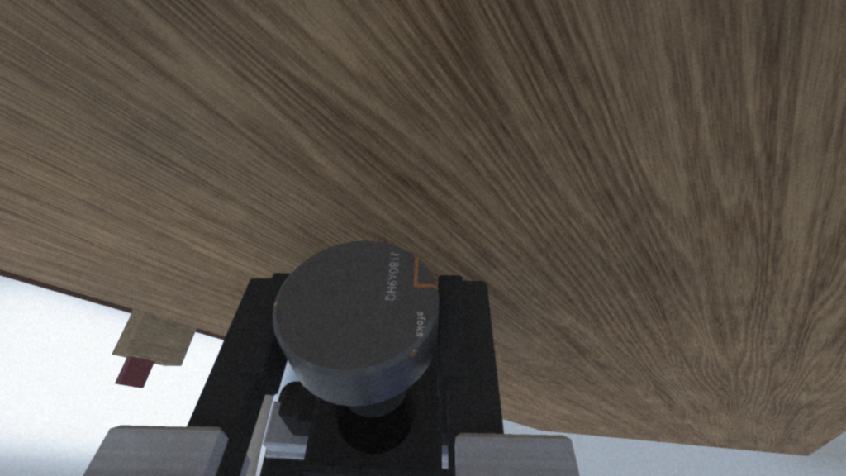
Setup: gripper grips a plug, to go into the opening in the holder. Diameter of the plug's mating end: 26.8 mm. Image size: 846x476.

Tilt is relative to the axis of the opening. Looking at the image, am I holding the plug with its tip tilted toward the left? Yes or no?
No
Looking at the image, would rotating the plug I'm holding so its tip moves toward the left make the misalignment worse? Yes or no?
No
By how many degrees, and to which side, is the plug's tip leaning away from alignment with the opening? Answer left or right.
9 degrees, right
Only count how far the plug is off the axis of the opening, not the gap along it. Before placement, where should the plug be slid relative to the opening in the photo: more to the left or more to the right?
It should be slid more to the right.
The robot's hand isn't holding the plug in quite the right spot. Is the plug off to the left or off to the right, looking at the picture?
It's off to the left.
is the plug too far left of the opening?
yes
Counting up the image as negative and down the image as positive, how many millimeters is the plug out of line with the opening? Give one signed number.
-2.9 mm
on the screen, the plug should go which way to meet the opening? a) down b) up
a
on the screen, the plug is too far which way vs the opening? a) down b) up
b
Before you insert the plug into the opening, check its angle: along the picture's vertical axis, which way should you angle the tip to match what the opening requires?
Up
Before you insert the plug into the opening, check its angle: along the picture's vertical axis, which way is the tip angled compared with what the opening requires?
Down
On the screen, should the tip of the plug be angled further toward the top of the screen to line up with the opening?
Yes
